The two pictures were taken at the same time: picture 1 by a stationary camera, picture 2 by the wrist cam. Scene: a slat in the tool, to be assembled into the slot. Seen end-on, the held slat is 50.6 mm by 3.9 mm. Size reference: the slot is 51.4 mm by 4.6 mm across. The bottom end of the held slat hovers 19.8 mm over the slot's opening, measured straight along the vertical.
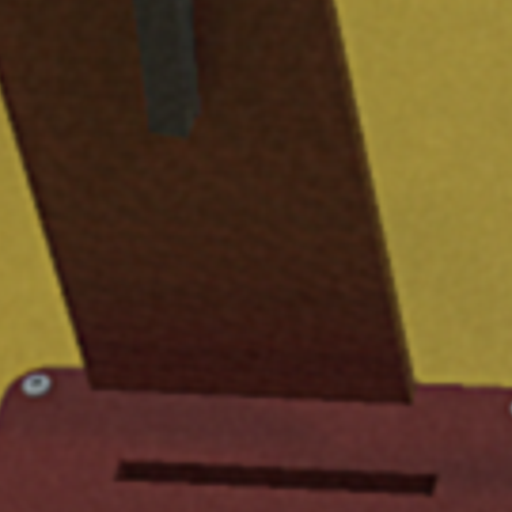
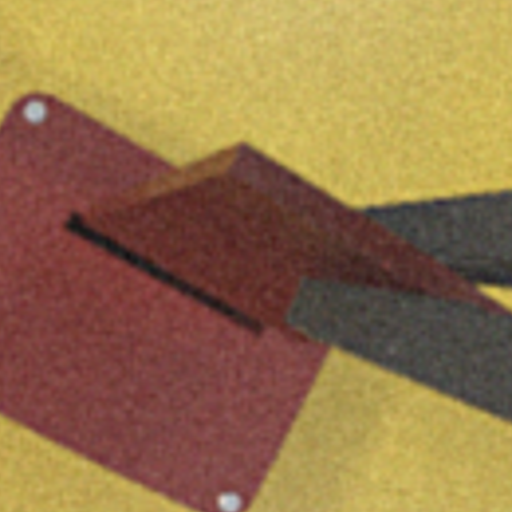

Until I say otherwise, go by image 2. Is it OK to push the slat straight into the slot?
Yes. It's lined up and straight, so slide it straight in.
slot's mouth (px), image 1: (275, 476)
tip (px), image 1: (253, 389)
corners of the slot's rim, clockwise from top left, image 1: (120, 458), (437, 473), (432, 495), (113, 480)
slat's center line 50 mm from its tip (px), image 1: (191, 149)
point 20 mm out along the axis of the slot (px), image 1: (252, 389)
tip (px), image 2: (195, 274)
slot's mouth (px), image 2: (169, 275)
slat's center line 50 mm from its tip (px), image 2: (292, 272)
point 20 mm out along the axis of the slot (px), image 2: (195, 275)
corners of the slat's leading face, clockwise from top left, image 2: (90, 204), (302, 324), (294, 340), (81, 221)
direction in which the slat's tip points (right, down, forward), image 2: [-0.18, 0.03, 0.98]
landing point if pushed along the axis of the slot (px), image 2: (169, 274)
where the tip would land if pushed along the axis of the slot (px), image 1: (276, 476)
